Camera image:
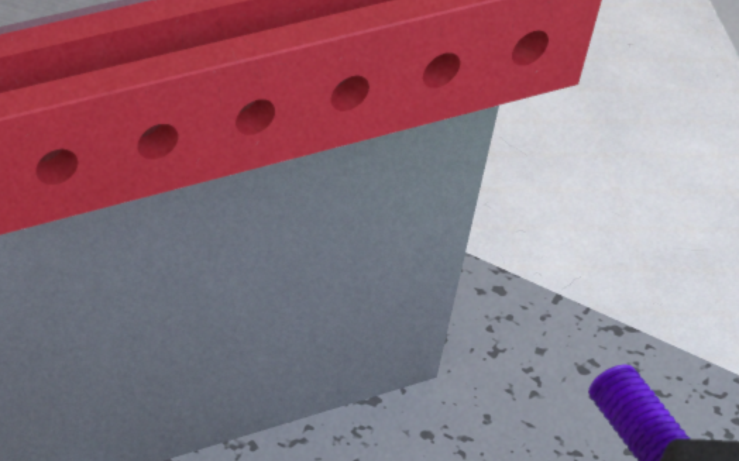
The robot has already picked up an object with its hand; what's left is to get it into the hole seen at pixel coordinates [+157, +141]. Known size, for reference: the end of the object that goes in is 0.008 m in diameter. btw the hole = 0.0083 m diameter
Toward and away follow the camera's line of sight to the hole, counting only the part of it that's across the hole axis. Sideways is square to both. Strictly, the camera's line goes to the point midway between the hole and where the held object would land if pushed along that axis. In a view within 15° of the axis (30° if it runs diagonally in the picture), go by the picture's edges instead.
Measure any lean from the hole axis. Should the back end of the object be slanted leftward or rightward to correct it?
It should be slanted rightward.
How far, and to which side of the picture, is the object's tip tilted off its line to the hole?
3° to the right
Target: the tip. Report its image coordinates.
(610, 381)
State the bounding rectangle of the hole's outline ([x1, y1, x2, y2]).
[137, 123, 178, 159]
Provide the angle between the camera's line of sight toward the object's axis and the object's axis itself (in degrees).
61
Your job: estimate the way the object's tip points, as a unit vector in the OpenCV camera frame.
[-0.26, -0.66, 0.71]
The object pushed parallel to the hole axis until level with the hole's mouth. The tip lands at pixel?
(359, 89)
